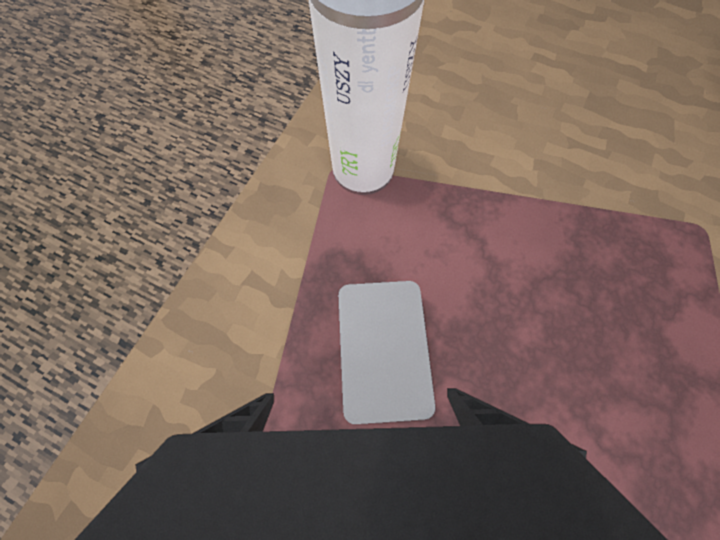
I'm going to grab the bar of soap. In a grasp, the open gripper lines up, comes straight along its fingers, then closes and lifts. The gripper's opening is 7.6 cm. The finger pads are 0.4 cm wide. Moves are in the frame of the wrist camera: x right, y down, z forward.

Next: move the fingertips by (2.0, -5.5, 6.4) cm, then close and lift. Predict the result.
The fingers miss it, and close on air.
